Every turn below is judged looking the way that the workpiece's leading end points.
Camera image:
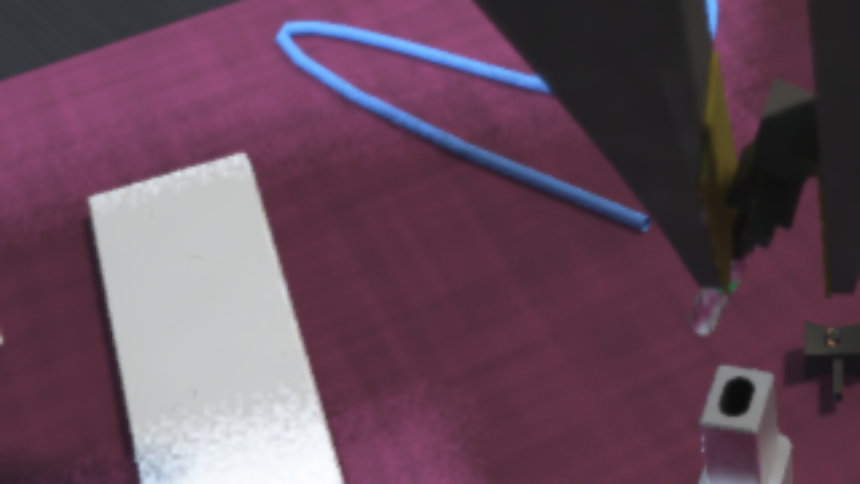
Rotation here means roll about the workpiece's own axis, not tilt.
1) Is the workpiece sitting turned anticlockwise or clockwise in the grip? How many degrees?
clockwise, 8.8°
